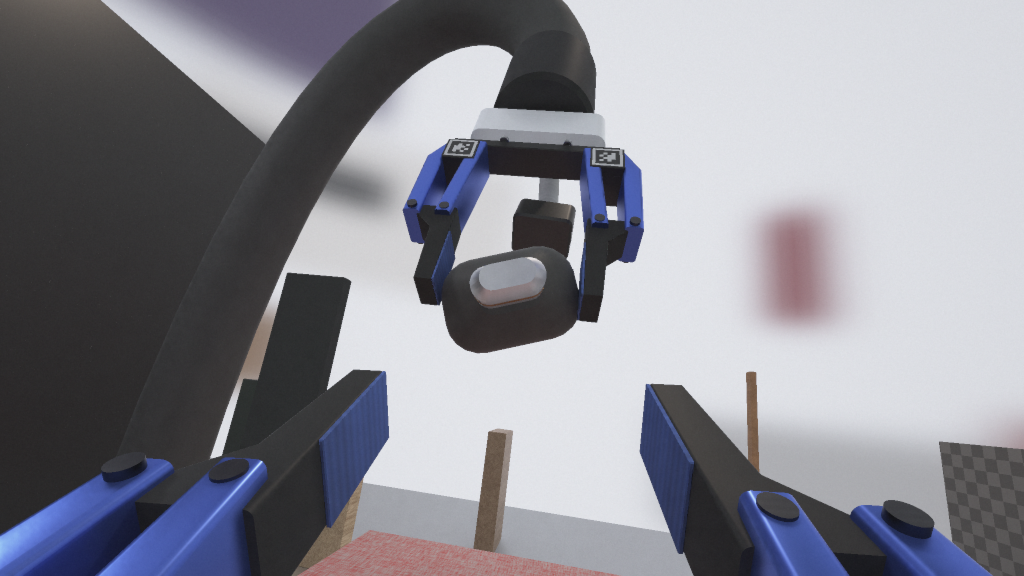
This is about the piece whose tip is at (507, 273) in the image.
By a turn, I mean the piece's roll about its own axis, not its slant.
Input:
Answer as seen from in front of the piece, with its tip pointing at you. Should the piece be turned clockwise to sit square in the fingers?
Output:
yes

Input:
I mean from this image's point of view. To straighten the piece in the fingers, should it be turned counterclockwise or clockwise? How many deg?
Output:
clockwise, 19°

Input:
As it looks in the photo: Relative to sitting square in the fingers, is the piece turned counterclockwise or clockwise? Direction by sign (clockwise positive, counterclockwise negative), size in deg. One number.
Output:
-19
